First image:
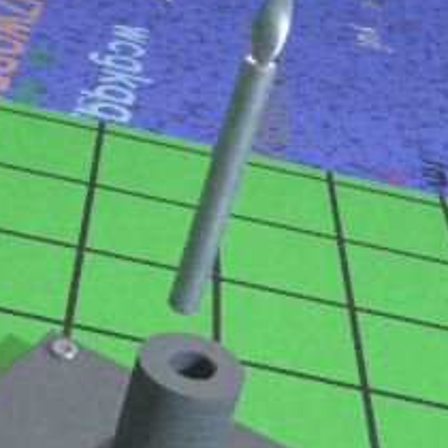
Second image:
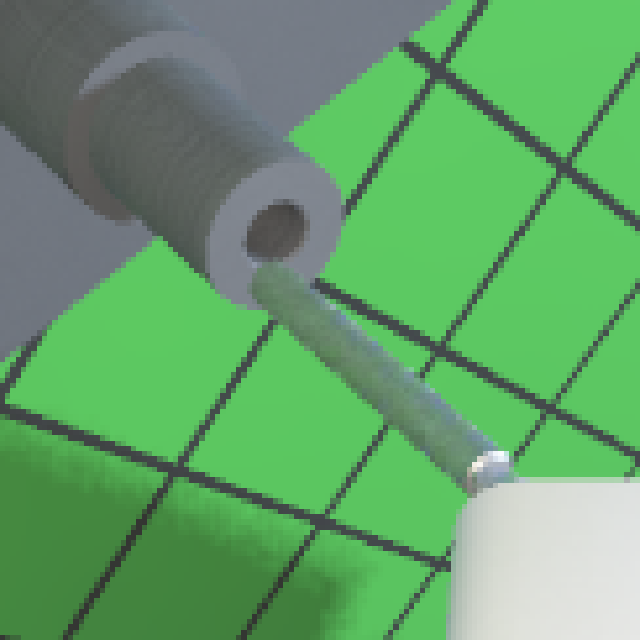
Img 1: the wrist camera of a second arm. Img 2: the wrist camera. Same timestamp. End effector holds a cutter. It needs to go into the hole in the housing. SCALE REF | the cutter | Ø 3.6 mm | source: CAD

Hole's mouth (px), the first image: x=191, y=363
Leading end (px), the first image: x=182, y=308
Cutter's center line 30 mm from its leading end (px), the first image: x=265, y=47
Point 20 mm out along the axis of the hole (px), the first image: x=240, y=207
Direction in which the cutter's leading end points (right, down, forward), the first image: [-0.23, 0.86, 0.46]
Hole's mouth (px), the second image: x=276, y=236
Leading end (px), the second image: x=269, y=281
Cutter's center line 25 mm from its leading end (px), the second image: x=461, y=451
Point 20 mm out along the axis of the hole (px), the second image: x=436, y=377
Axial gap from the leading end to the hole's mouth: 4.9 mm
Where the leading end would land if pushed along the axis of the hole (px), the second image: x=232, y=248
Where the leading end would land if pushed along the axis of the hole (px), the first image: x=171, y=343

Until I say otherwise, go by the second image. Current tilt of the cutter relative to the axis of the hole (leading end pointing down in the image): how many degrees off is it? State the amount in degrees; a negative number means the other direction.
1

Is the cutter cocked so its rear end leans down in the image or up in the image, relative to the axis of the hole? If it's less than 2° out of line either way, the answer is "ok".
ok

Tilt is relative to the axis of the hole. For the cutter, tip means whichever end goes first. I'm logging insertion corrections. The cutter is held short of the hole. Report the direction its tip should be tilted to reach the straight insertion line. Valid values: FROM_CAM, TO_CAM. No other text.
TO_CAM

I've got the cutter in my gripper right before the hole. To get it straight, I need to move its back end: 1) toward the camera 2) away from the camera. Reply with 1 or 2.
2

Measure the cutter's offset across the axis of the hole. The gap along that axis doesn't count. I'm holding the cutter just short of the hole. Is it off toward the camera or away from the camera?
It's off toward the camera.

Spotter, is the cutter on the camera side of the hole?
Yes
